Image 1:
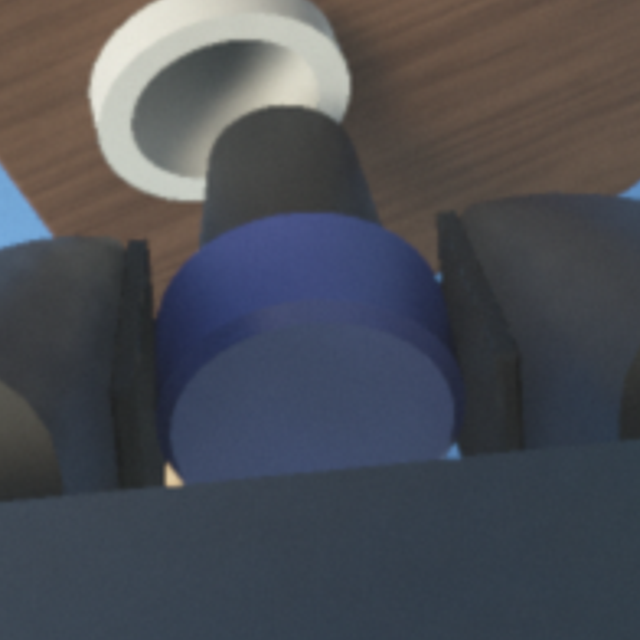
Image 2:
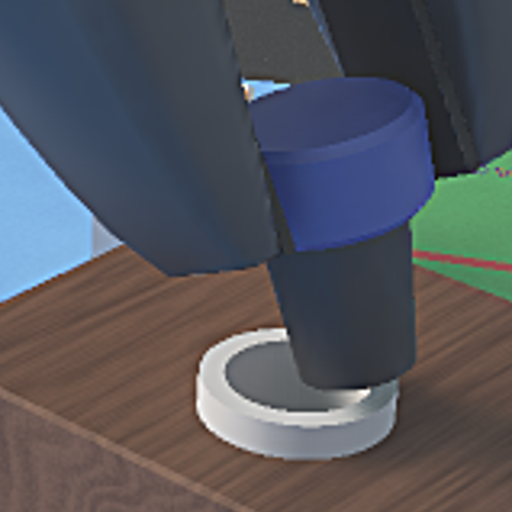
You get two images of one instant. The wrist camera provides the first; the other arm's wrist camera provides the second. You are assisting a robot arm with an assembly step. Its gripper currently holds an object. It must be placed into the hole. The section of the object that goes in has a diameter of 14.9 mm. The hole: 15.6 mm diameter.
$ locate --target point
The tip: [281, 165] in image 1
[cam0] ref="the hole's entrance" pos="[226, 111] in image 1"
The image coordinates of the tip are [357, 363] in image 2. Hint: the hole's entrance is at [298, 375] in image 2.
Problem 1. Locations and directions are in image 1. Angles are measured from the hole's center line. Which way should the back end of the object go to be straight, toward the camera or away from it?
Away from the camera, by 11°.
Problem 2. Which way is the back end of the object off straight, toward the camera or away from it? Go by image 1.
Toward the camera, by 11°.
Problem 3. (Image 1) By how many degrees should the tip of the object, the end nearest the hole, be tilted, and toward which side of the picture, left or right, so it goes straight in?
8° to the left
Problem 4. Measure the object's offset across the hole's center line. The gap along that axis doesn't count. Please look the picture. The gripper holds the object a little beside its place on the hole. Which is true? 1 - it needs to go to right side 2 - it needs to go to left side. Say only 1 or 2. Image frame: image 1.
2
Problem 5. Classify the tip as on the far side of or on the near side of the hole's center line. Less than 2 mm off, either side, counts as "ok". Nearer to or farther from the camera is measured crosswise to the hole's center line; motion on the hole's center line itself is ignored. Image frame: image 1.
Far side
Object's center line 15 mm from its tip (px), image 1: [297, 293]
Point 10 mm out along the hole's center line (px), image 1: [254, 203]
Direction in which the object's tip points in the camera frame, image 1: [-0.08, -0.50, 0.86]
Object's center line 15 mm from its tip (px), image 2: [335, 231]
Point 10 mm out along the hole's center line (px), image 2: [305, 290]
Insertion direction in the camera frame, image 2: [-0.01, 0.84, 0.53]
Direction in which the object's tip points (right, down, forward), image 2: [0.21, 0.86, 0.47]
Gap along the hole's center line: 2.7 mm
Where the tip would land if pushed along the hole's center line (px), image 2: [355, 386]
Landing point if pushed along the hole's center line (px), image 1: [273, 141]
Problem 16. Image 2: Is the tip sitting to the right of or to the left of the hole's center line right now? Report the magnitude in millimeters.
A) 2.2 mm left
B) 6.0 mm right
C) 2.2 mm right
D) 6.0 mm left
B
